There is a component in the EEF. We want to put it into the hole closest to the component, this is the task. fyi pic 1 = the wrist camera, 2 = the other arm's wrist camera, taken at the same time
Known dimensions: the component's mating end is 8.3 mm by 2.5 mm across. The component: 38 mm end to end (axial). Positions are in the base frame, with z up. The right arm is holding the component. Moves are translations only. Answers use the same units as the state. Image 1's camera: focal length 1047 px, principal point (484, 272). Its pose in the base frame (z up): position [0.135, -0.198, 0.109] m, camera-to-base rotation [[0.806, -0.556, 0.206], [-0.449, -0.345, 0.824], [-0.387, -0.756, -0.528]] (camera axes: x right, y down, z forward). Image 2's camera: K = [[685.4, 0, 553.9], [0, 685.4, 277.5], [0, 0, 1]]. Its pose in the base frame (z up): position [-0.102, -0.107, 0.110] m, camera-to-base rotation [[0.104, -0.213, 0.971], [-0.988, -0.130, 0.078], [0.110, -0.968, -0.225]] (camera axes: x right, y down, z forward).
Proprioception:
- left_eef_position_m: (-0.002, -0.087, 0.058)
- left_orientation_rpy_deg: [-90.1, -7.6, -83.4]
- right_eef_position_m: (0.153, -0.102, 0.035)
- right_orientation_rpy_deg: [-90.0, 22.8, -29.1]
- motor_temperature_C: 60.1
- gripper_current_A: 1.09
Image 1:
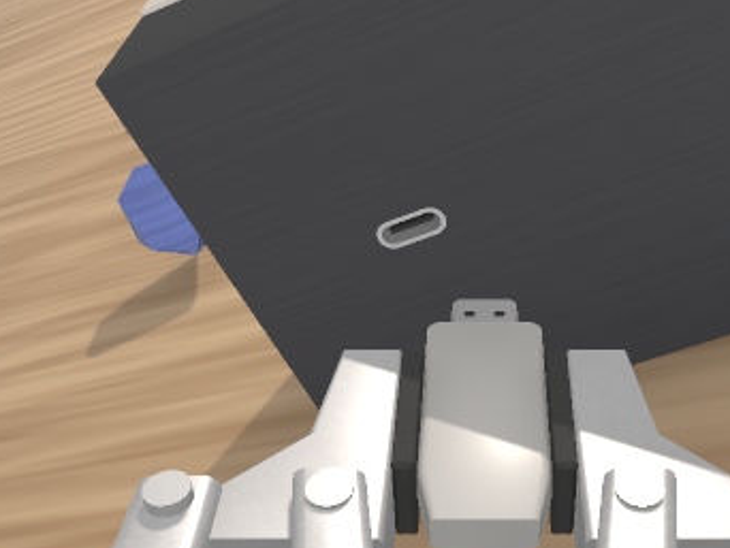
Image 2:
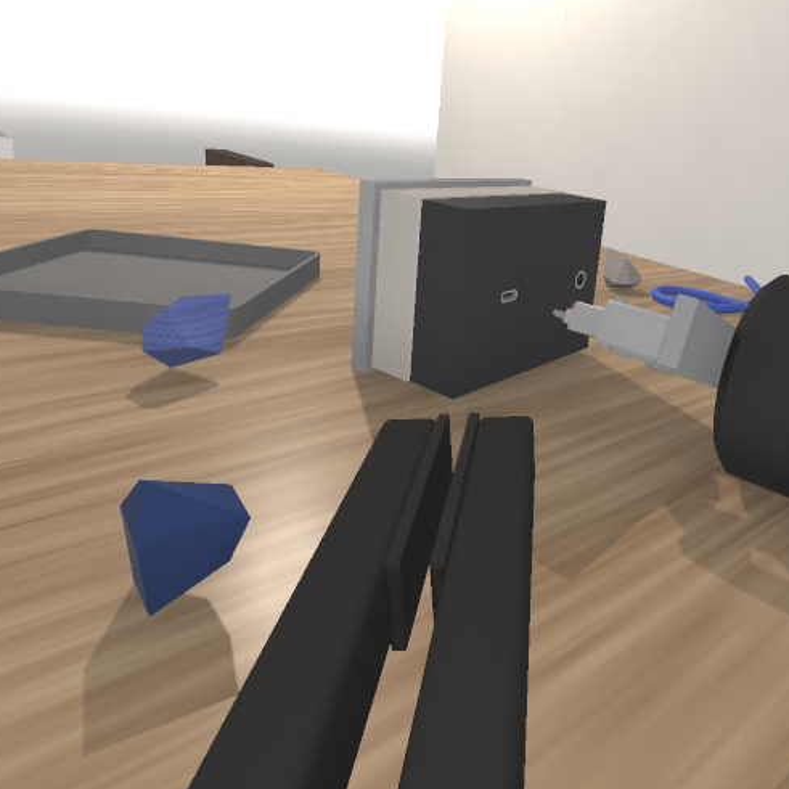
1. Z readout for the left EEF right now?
0.058 m

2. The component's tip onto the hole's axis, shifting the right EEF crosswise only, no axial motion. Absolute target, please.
(0.145, -0.097, 0.039)
